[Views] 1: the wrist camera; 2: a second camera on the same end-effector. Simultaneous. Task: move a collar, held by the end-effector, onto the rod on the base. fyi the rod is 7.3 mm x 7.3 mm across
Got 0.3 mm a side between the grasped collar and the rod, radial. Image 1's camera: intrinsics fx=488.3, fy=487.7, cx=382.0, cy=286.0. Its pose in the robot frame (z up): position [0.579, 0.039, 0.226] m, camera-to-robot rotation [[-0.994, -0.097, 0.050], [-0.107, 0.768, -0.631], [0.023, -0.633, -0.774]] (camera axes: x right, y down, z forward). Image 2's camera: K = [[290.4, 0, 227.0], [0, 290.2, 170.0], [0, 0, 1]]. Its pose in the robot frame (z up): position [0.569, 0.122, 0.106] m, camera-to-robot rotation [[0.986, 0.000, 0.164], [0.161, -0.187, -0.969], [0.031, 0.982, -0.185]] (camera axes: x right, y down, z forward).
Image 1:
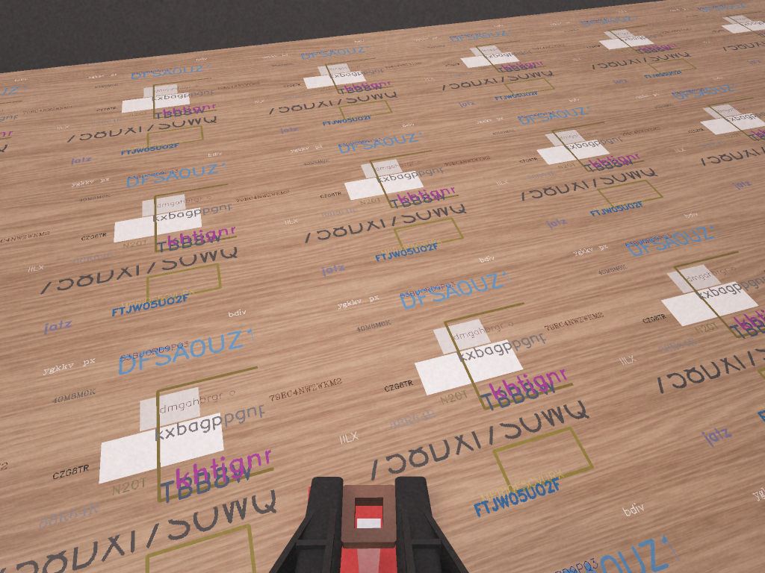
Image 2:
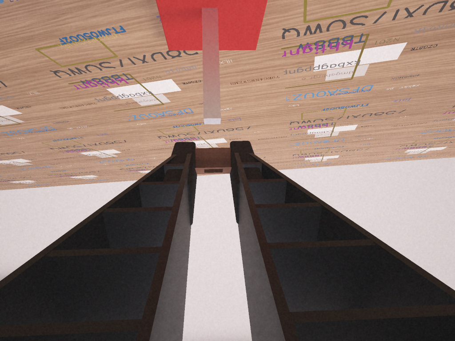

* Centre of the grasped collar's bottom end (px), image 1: (368, 520)
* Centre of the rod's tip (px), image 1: (368, 531)
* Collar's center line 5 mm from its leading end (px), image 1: (368, 515)
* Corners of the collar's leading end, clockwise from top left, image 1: (344, 493), (393, 493), (395, 548), (342, 549)
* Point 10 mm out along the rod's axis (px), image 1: (368, 522)
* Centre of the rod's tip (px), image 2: (212, 121)
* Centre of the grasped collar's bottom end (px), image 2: (213, 152)
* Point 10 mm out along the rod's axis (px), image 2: (212, 143)
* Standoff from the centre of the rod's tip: 13.9 mm
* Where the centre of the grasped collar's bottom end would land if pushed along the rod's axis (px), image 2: (212, 121)
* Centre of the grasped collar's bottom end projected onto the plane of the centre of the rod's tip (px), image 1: (368, 532)

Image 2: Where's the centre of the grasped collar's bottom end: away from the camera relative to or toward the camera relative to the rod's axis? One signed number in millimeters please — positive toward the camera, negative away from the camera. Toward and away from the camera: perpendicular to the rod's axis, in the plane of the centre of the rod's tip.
0.2
